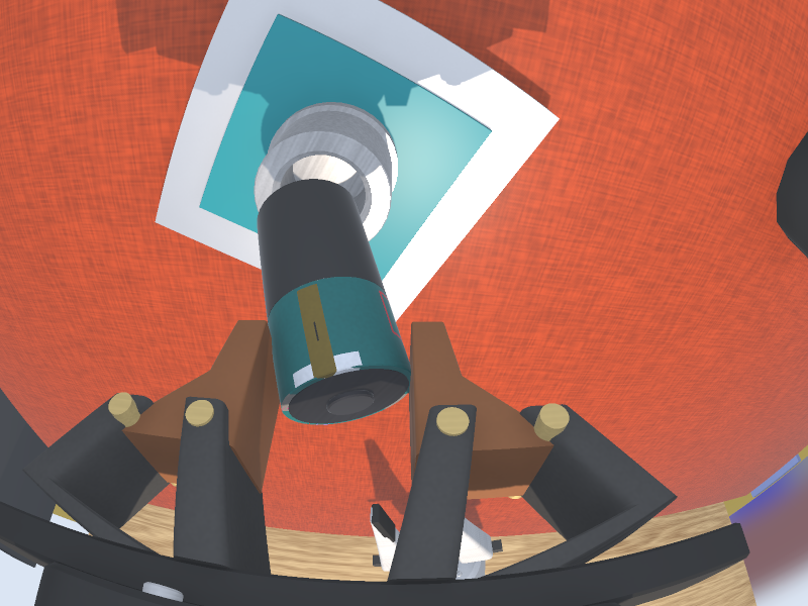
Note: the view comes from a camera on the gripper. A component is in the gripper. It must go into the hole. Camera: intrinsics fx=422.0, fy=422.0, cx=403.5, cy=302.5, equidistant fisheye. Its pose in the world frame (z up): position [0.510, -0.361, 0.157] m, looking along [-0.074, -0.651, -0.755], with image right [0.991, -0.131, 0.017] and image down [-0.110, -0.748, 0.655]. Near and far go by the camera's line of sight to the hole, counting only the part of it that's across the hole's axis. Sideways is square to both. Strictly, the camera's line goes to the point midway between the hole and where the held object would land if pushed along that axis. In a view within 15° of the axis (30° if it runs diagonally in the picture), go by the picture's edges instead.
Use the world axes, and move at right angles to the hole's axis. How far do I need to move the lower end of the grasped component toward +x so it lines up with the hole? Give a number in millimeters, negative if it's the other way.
-0.5
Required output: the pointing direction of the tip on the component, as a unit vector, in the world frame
[-0.24, 0.29, -0.93]
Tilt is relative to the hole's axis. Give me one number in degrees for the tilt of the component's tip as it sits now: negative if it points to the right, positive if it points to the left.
+20°
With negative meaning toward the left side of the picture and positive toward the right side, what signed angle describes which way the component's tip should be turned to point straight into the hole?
+20°
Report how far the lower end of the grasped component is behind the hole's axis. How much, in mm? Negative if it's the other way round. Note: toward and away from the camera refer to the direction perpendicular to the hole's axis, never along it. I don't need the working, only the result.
-4.2
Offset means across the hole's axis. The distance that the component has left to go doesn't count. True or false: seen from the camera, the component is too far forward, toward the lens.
True
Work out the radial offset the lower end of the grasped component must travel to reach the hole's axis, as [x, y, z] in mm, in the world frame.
[-0.5, -4.6, 0.0]
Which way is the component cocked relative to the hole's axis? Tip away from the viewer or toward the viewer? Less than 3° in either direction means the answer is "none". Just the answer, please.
Toward
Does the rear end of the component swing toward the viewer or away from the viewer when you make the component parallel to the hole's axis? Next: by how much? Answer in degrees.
Toward, 8°
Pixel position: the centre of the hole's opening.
[321, 198]
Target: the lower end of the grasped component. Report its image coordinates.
[307, 218]
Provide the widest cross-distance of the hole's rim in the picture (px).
87 px
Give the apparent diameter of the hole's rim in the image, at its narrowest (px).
77 px
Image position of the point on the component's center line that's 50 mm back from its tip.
[349, 399]
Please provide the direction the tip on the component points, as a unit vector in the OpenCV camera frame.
[-0.29, -0.80, 0.53]
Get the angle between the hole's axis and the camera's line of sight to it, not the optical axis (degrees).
28°
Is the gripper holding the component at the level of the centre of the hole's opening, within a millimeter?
No
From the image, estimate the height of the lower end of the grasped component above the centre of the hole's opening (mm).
20.5 mm
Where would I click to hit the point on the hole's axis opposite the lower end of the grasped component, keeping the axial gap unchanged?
[309, 233]
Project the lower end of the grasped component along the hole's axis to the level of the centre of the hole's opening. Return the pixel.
[319, 184]
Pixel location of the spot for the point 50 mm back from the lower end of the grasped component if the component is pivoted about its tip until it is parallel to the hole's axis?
[260, 370]
